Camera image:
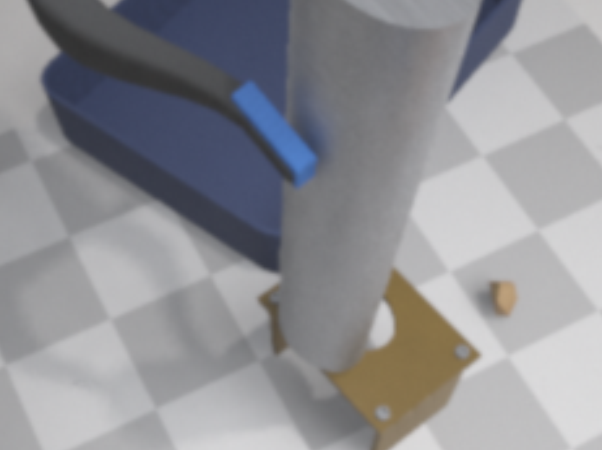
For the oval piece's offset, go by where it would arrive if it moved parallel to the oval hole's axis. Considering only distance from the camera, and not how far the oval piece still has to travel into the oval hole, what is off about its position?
It is too close to the camera
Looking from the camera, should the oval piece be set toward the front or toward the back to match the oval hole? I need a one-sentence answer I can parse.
It should be set toward the back.
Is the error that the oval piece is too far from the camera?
No
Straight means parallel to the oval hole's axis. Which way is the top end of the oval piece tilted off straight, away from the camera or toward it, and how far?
Toward the camera, 3 degrees
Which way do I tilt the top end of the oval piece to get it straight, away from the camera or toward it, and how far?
Away from the camera, 3 degrees
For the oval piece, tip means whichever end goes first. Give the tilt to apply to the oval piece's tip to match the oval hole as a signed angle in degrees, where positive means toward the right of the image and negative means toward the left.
+3°
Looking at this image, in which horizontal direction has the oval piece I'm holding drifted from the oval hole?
To the left.
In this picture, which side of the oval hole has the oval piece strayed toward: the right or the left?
It has strayed toward the left.
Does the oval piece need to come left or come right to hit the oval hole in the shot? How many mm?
Right, 10.9 mm
